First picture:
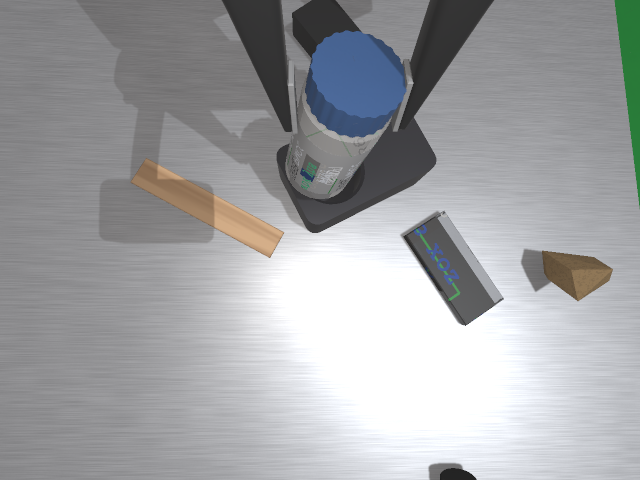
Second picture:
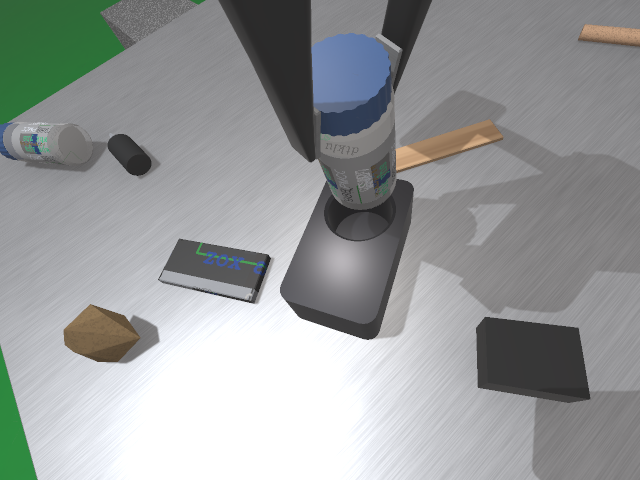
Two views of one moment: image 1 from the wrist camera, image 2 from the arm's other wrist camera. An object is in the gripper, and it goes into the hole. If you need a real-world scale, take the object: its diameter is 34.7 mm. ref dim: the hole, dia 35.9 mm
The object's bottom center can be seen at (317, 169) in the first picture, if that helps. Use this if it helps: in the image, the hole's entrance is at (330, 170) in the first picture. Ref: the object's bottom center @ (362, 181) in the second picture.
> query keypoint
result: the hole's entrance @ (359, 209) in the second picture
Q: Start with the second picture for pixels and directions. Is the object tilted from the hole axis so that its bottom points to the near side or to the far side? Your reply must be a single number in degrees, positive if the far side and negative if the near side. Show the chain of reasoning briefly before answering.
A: Bottom at (362, 181)
50 mm back along its center line: (349, 119)
If it were straight, that would be at (353, 102)
The difference has a component of 14.3 px to the near side
At about 1.72 px/mm, that's 14.3 / 1.72 = 8.3 mm
Its upper end leans asin(8.3 / 50) = 10° that way, so its bottom points to the far side
=> 10
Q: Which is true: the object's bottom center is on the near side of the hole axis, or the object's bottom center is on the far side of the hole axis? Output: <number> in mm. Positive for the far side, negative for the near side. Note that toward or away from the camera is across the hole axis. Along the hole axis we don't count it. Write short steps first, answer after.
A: The second picture: bottom at (362, 181), hole at (359, 209)
The first picture: bottom at (317, 169), hole at (330, 170)
Let g be the gap along the axis, d the offset away from the second picture's camera, and s the offset to the right in the second picture
s ≈ 3.9 mm
In the second picture it looks 14.6 mm out along the axis: 0.56 g + 0.83 d - 0.02 s = 14.6
In the first picture it looks -1.3 mm out along the axis: 0.34 g - 0.85 d + 0.4 s = -1.3
Solving: g = 13.3 mm, d = 8.7 mm
=> 8.7
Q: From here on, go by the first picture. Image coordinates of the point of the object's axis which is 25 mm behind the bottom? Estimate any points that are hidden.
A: (327, 146)
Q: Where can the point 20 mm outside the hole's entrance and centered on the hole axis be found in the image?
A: (334, 157)
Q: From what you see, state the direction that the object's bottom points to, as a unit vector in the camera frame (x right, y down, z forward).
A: [-0.20, 0.23, 0.95]
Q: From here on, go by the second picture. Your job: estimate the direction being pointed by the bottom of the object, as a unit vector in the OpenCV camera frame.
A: [0.22, 0.33, 0.92]
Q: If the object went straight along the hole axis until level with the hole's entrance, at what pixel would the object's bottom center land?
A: (364, 196)
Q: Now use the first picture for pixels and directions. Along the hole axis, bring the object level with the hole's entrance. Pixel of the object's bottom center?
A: (316, 177)
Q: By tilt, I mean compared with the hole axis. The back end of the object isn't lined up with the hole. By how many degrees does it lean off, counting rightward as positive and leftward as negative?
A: +7°
